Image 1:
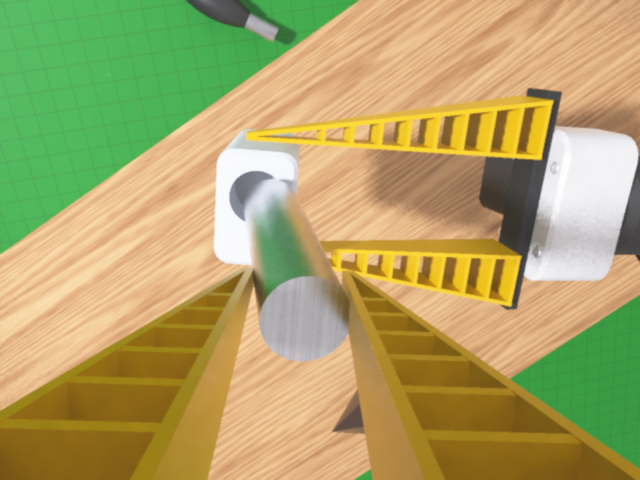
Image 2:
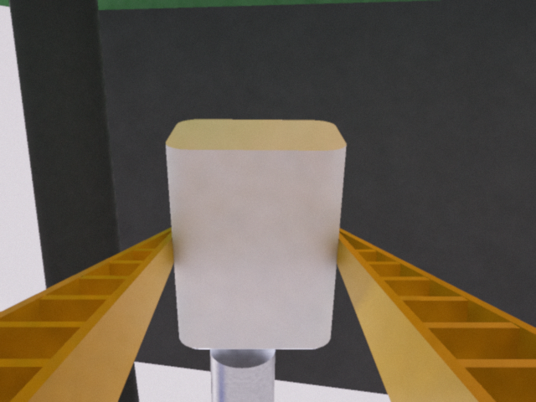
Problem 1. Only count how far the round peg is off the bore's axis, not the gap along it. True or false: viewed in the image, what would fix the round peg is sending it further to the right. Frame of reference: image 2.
False

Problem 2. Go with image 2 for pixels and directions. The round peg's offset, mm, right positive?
0.9 mm

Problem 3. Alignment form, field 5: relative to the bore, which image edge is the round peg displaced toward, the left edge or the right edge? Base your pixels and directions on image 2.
Right edge

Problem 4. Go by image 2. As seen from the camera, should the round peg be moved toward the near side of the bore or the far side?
far

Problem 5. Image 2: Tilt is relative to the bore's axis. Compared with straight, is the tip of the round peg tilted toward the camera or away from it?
The tip is tilted 8° away from the camera.
